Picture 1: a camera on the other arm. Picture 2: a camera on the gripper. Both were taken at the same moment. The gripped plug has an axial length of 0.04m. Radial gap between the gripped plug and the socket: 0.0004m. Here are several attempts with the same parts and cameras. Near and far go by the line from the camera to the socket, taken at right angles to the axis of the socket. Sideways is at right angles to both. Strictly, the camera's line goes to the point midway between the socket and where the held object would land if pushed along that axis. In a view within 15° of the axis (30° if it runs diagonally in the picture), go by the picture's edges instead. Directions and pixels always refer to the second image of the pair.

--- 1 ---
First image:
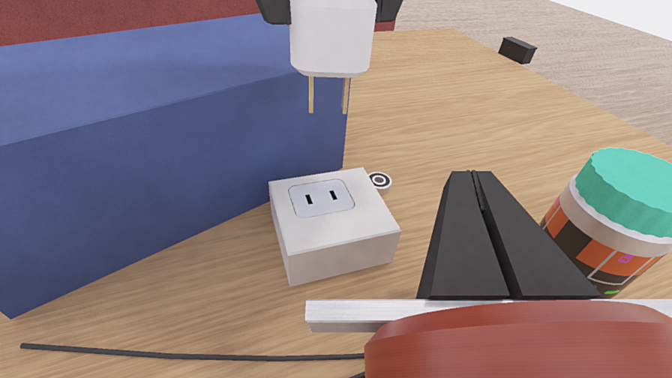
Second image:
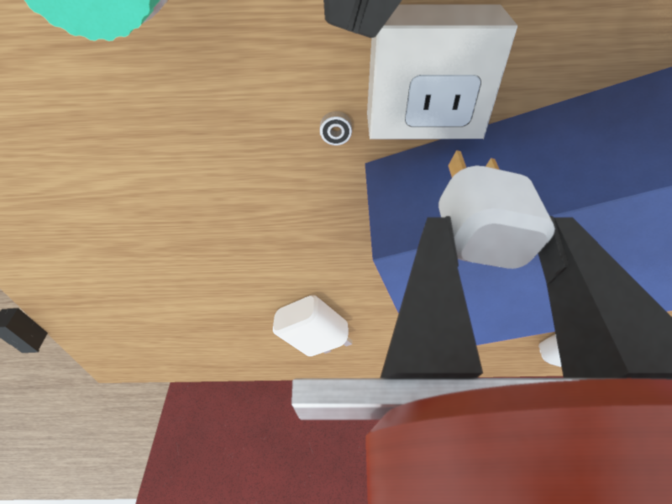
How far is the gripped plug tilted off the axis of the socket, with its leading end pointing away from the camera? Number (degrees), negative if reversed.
0
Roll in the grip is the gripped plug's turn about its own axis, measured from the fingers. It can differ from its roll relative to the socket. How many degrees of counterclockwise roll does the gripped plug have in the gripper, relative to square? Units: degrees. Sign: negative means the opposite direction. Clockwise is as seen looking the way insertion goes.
-14
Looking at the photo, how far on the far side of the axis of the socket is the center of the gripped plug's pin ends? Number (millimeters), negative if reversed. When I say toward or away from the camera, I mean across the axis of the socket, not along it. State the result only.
-4
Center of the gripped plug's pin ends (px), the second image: [471, 161]
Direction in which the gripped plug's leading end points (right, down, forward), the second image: [0.00, -0.74, 0.68]
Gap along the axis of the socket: 51 mm

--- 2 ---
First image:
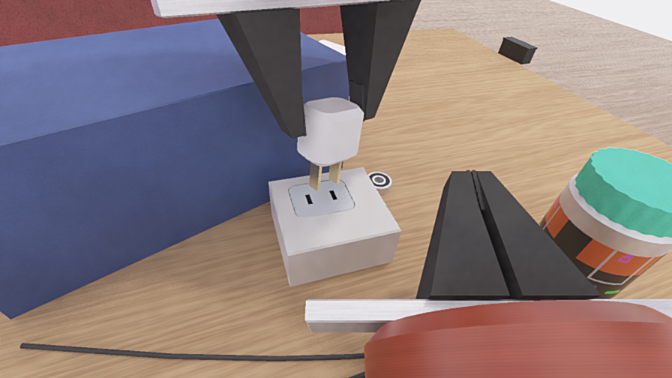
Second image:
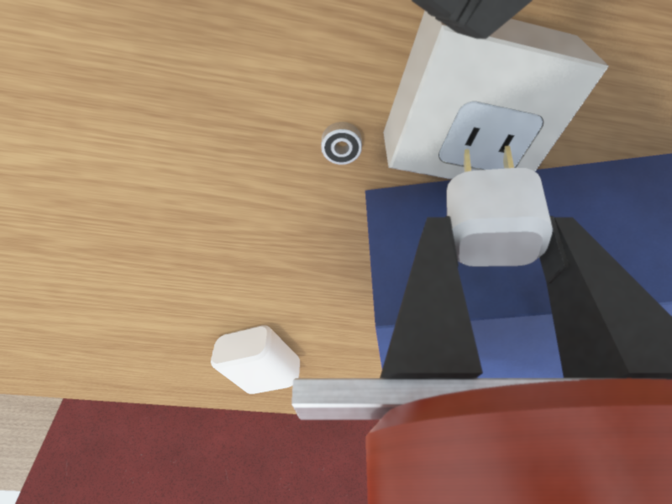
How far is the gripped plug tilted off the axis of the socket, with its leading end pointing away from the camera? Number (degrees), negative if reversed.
-1
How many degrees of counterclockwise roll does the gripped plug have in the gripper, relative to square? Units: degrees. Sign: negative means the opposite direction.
12
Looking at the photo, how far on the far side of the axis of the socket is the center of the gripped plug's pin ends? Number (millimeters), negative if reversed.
0
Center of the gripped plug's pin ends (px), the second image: [486, 154]
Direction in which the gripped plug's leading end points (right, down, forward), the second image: [0.12, -0.80, 0.59]
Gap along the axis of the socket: 6 mm

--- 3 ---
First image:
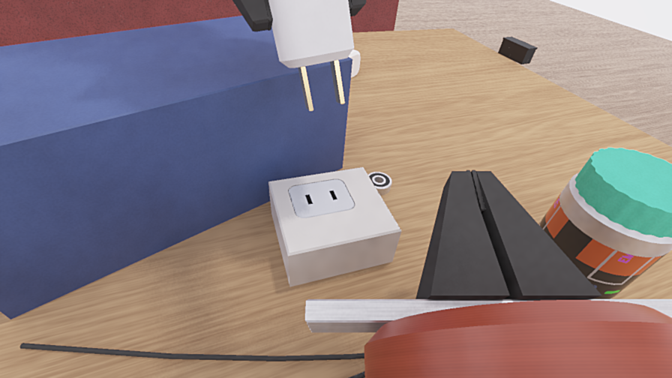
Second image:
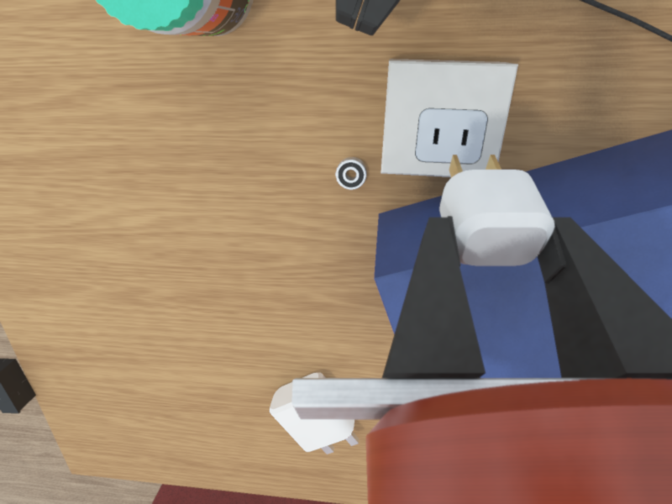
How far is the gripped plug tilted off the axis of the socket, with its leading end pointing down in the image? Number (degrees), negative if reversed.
-21
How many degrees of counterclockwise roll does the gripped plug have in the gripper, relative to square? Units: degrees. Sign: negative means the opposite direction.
0
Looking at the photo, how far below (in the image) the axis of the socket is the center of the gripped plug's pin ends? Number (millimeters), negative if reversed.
-2
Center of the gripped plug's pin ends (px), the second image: [471, 161]
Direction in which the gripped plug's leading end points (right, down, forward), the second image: [0.00, -0.74, 0.68]
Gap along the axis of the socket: 50 mm
